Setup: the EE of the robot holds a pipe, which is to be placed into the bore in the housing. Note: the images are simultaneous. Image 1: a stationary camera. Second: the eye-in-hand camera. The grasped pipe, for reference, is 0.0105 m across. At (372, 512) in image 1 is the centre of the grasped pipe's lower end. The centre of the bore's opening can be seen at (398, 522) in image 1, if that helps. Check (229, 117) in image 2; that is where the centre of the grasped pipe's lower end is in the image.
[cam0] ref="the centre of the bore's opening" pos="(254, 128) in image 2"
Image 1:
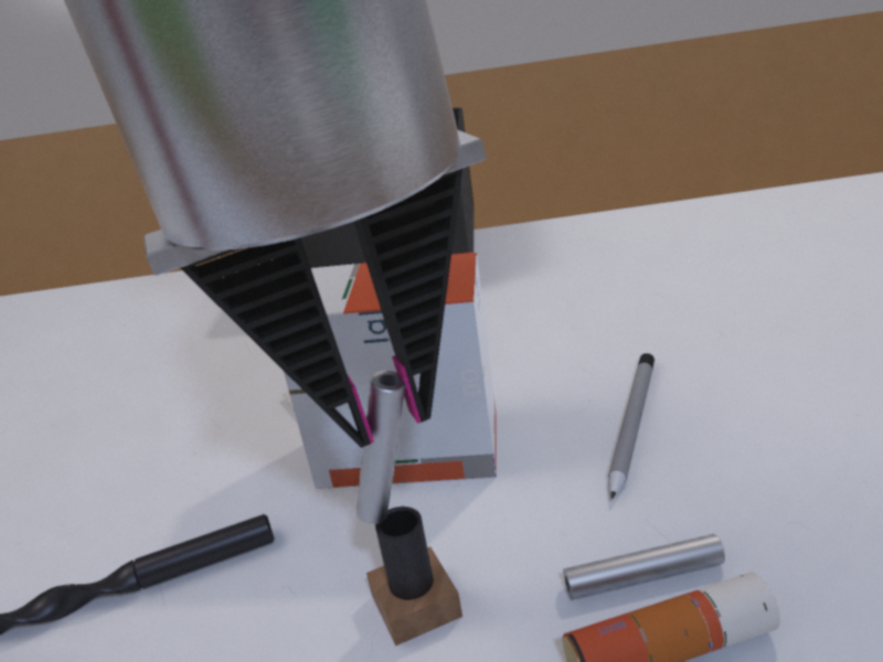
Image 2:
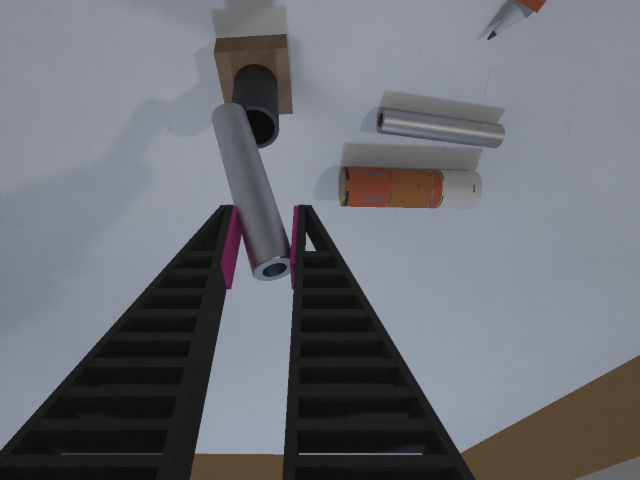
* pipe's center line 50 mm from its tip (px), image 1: (386, 393)
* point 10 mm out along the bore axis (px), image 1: (393, 499)
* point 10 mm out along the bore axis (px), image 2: (253, 146)
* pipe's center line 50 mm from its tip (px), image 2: (269, 252)
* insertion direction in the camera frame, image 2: [-0.09, -0.74, 0.67]
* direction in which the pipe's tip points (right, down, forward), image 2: [-0.31, -0.80, 0.51]
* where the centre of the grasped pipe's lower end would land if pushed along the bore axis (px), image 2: (229, 112)
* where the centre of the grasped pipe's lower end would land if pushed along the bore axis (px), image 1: (373, 518)
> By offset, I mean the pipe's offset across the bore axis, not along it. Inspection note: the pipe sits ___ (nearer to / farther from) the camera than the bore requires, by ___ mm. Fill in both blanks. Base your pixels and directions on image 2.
Nearer to, 4.5 mm
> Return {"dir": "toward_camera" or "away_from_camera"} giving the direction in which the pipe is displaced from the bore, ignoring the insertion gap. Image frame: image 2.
{"dir": "toward_camera"}
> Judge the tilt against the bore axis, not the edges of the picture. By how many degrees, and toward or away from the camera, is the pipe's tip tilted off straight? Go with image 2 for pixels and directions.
7 degrees, toward the camera.
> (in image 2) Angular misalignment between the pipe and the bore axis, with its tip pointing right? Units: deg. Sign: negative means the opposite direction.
-14
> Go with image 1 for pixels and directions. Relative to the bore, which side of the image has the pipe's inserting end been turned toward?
Left
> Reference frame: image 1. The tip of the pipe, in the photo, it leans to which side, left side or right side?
left
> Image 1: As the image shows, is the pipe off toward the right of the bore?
No
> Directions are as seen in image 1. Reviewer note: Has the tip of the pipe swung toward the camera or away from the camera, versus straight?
The tip has swung 7° away from the camera.
